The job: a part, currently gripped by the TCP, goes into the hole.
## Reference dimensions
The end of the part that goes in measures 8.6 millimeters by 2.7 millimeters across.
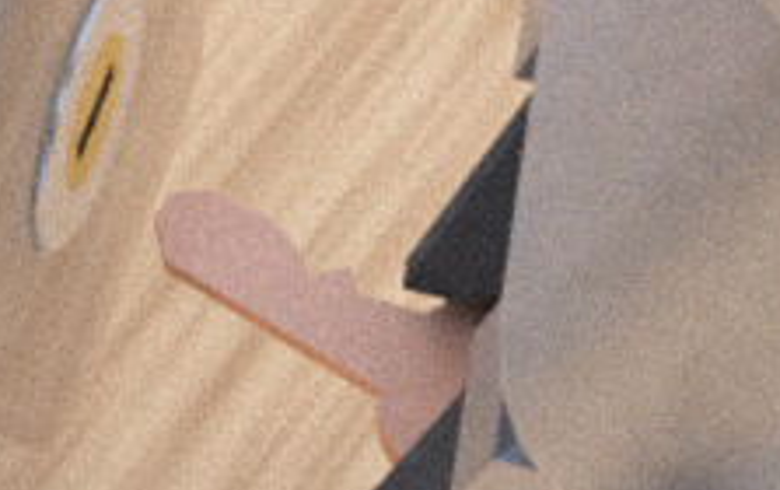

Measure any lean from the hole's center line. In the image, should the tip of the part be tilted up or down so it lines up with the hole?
down

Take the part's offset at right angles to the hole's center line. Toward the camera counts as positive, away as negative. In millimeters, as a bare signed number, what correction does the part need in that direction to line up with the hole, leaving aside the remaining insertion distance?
4.5

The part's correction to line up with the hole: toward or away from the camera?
Toward

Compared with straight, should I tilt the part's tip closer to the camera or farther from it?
Closer to the camera.

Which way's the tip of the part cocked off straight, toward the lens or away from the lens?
Away

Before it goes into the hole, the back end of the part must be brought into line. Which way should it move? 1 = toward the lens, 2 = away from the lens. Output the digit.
2

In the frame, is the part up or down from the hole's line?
It's down from the line in the frame.

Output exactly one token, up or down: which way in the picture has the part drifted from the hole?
down

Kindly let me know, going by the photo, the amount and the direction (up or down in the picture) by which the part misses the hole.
Down, 6.6 mm
